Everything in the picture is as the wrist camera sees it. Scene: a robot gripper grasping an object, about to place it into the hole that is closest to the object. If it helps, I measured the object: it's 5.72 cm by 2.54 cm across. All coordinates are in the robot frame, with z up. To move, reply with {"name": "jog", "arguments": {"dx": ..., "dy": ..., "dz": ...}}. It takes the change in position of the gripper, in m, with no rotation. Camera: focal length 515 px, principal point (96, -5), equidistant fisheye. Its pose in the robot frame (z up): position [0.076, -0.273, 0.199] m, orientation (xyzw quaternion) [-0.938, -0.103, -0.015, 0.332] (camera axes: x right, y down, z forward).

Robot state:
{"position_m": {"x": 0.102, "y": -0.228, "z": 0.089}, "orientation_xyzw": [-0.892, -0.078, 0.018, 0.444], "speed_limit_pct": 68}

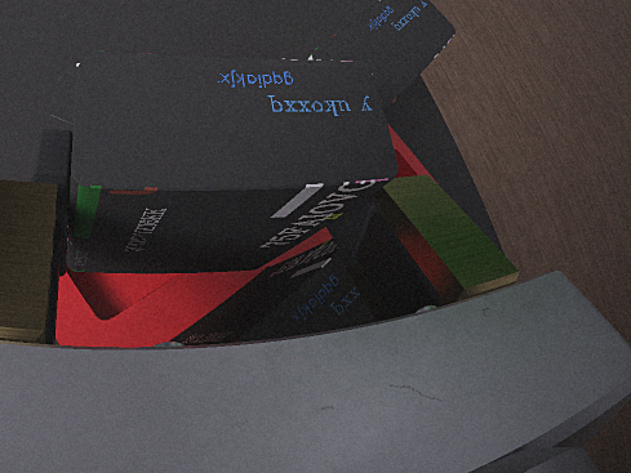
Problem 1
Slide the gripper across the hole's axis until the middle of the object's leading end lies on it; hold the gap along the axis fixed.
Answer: {"name": "jog", "arguments": {"dx": 0.000, "dy": 0.000, "dz": 0.000}}
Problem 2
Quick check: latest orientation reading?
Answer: [-0.892, -0.078, 0.018, 0.444]
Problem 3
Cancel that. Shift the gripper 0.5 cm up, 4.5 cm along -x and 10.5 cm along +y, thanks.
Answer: {"name": "jog", "arguments": {"dx": -0.045, "dy": 0.105, "dz": 0.005}}
